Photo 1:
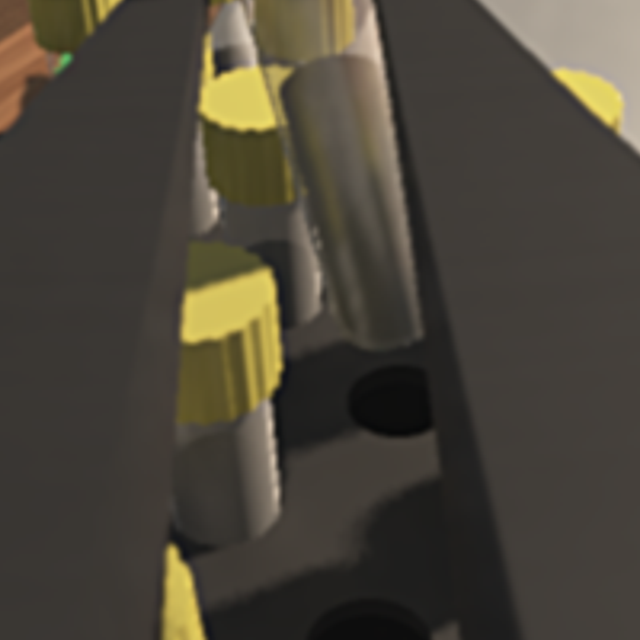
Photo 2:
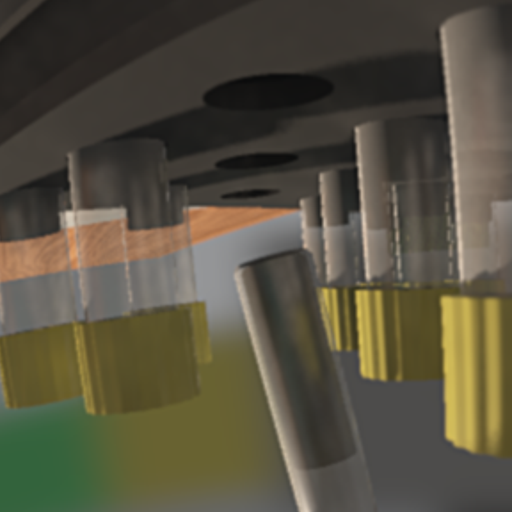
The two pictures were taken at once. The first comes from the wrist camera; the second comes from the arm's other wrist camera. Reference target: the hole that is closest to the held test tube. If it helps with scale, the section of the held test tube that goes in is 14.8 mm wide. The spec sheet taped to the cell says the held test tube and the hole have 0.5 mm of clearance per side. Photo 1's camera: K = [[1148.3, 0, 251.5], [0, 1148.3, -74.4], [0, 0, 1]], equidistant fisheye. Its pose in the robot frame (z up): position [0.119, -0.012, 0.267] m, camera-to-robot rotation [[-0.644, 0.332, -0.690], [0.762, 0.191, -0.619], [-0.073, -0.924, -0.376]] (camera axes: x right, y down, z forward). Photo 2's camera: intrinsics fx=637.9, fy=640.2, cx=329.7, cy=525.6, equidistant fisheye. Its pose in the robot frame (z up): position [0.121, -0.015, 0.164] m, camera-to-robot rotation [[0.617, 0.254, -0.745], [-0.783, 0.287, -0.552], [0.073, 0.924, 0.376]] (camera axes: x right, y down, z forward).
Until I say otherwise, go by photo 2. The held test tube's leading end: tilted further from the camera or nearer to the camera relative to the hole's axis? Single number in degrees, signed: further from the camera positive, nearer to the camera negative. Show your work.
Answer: If it were straight, the held test tube would be seen about 88° from end-on
It's seen about 85° from end-on
Its back end leans 88 - 85 = 3° nearer to the camera, so its leading end points further from the camera
Answer: 3
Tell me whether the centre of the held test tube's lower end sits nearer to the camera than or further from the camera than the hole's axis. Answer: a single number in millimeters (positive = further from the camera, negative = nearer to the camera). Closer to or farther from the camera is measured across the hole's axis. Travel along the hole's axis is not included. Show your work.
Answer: Photo 2: leading end at [271, 257], hole at [256, 161]
Photo 1: leading end at [389, 316], hole at [399, 400]
Let g be the gap along the axis, d the offset away from photo 2's camera, and s the offset to the right in photo 2
s ≈ 1.3 mm
In photo 2 it looks 18.3 mm out along the axis: 0.98 g + 0.19 d = 18.3
In photo 1 it looks 11.8 mm out along the axis: 0.69 g + 0.72 d + 0.02 s = 11.8
Solving: g = 19.0 mm, d = -1.9 mm
Answer: -1.9
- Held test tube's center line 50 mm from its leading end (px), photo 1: [309, 8]
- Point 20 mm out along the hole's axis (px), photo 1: [399, 302]
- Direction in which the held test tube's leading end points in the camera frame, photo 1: [0.25, 0.89, 0.39]
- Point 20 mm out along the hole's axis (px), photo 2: [265, 263]
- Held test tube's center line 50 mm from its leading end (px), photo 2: [337, 507]
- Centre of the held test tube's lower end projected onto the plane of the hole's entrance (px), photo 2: [263, 158]
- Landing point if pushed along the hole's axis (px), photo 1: [389, 409]
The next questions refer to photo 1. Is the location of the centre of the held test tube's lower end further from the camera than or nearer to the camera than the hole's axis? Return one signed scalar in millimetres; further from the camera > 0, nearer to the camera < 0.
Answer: -1.9
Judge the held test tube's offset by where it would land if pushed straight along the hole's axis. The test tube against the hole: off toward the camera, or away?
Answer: toward the camera
